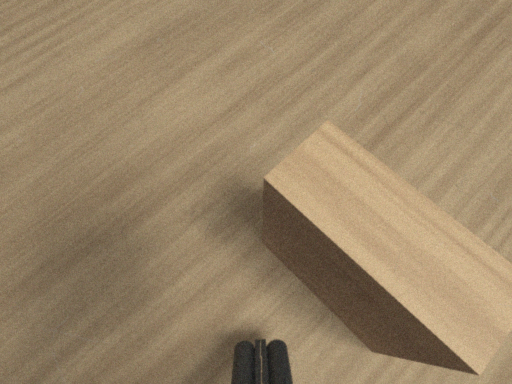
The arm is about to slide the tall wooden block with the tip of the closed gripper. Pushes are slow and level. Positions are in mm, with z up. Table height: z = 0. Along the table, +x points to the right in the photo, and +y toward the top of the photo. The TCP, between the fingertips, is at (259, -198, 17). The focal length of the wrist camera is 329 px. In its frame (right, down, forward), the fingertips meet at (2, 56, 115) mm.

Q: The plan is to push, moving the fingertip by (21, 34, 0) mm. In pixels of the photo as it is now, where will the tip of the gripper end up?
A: (315, 254)

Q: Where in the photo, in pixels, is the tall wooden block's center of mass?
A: (354, 257)

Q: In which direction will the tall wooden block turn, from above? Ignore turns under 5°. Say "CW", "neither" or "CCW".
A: CW

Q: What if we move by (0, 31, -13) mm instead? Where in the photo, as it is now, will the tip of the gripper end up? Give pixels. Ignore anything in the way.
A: (260, 267)
